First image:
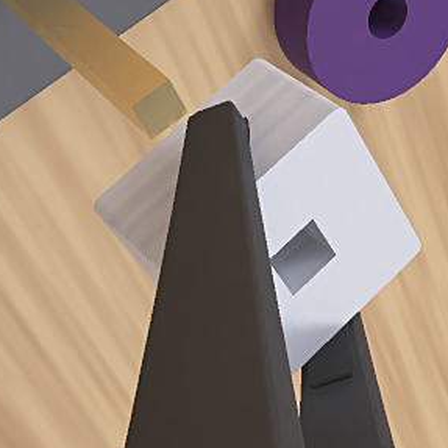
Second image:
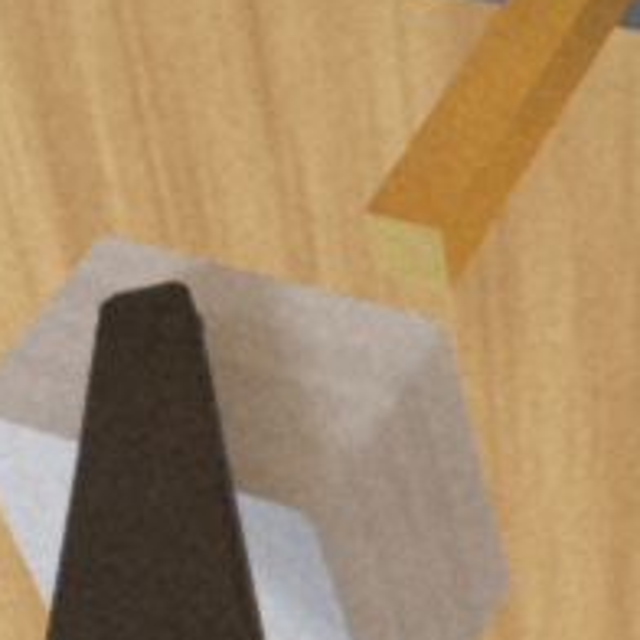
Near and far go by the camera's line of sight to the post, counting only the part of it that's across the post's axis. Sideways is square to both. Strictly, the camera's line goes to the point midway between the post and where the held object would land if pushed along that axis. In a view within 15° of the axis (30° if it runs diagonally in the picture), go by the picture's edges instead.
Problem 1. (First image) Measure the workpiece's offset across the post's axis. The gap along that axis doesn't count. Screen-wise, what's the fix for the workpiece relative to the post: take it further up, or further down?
Take it further up on the screen.
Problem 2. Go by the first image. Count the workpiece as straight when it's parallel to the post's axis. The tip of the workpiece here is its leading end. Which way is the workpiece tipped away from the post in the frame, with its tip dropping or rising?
dropping
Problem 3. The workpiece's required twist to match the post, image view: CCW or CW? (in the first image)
CW
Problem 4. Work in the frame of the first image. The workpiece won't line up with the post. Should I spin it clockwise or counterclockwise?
Spin it 4° clockwise.
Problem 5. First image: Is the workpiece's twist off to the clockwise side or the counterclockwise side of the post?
counterclockwise
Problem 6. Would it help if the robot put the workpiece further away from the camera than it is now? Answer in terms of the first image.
No
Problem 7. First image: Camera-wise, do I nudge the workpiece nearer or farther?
nearer
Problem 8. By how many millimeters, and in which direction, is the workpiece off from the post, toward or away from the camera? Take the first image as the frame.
2.5 mm away from the camera
